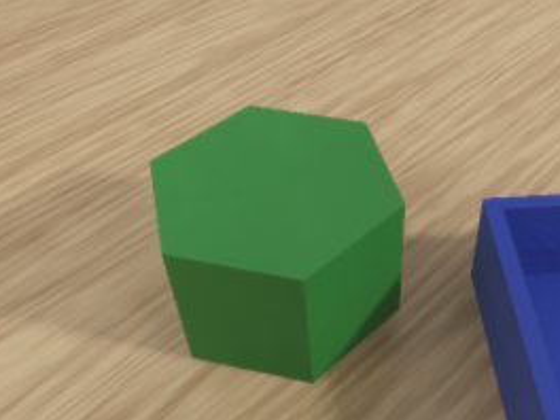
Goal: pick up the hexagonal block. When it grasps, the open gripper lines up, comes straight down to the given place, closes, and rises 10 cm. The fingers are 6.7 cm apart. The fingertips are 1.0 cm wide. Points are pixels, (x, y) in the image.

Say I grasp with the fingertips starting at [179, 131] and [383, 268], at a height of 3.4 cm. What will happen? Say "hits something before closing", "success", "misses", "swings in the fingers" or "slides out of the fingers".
success
